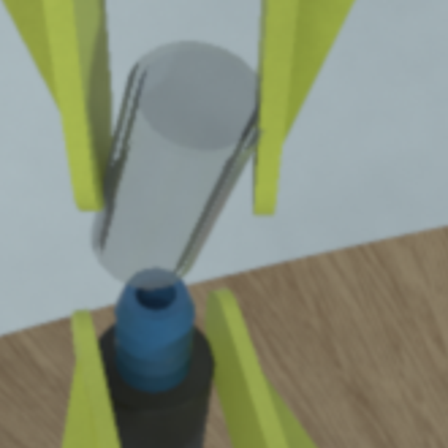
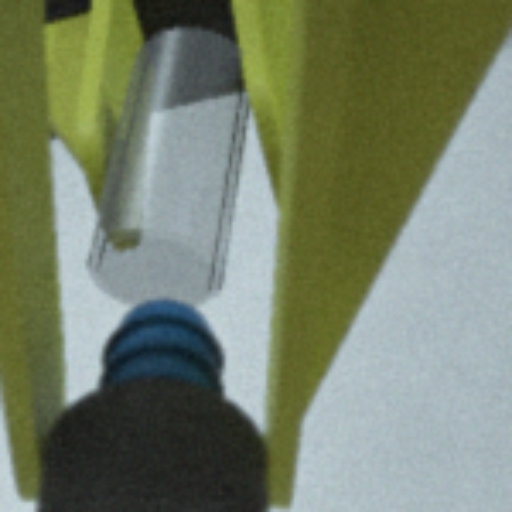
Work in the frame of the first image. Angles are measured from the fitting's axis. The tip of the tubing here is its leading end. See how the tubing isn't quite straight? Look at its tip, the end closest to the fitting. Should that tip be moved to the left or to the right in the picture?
Right

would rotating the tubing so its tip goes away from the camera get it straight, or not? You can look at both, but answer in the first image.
no

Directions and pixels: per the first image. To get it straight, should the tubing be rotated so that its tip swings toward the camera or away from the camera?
Toward the camera

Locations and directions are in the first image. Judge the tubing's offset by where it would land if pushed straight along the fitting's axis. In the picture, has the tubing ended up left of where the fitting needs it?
Yes
